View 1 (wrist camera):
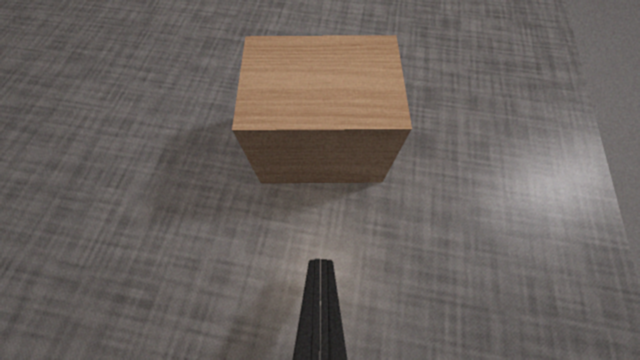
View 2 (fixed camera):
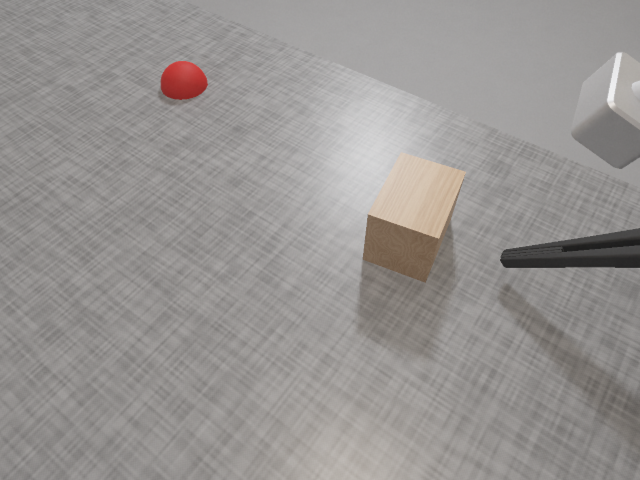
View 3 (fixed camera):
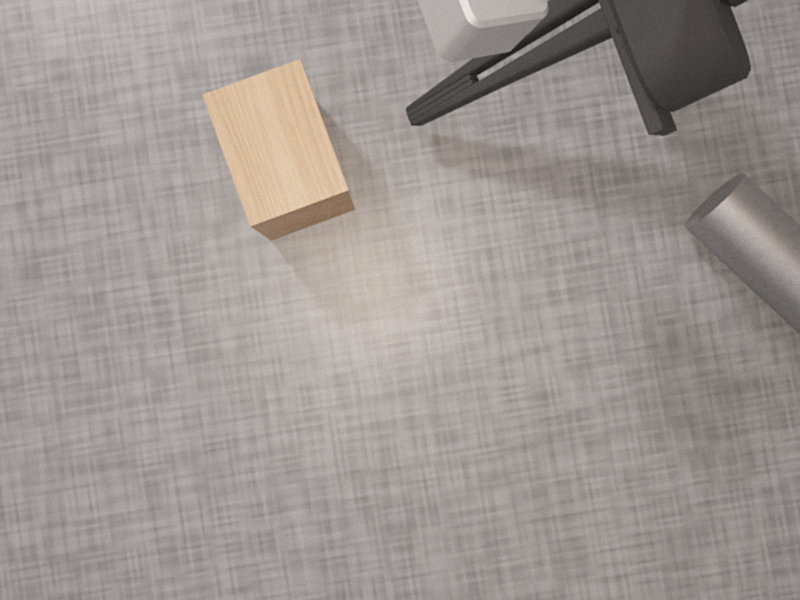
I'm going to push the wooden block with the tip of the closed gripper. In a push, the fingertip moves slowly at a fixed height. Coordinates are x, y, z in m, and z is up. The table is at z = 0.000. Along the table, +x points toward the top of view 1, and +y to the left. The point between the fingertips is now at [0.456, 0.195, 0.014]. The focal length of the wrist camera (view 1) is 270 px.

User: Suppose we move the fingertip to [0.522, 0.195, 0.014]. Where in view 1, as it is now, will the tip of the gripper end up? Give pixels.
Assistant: [321, 129]

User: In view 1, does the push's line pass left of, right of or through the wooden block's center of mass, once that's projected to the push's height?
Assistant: Through it

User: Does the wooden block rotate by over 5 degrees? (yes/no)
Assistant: no

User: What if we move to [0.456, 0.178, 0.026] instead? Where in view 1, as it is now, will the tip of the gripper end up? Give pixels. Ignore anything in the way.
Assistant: [369, 262]

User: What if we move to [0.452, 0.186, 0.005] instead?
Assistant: [342, 278]
